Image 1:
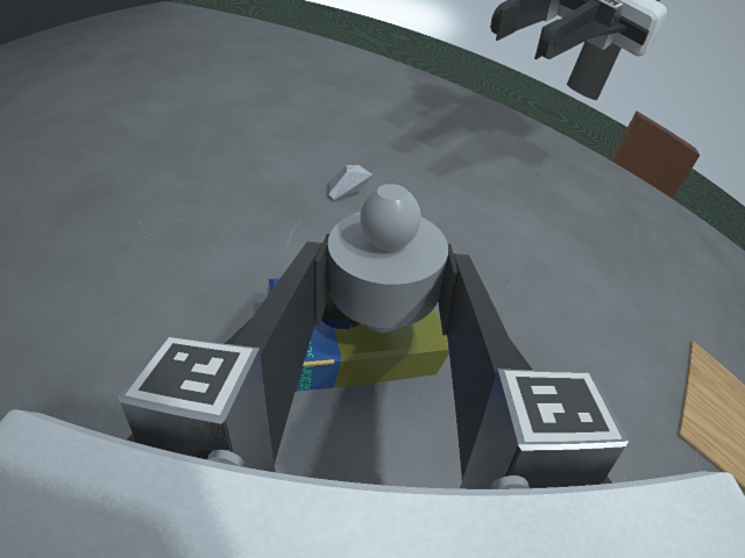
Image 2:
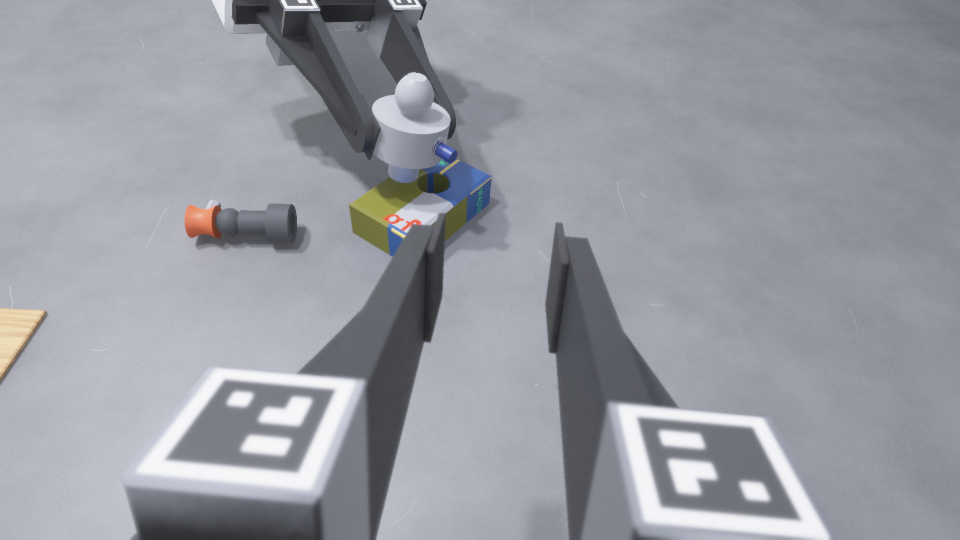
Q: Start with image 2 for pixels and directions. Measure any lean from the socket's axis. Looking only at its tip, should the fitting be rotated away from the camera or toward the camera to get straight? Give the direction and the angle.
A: Away from the camera, 4°

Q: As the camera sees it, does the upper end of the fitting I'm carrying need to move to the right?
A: No

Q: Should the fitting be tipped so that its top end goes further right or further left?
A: left

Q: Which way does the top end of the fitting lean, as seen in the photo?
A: Right

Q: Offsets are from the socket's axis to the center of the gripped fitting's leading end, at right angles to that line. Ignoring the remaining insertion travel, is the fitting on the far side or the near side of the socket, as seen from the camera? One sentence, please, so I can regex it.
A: It is on the near side.

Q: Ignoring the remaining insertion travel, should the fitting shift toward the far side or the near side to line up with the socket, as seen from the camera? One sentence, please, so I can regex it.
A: It should shift toward the far side.

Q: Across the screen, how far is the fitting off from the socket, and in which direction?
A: 14.7 mm to the left

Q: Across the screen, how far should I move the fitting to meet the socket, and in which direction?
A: 14.7 mm to the right
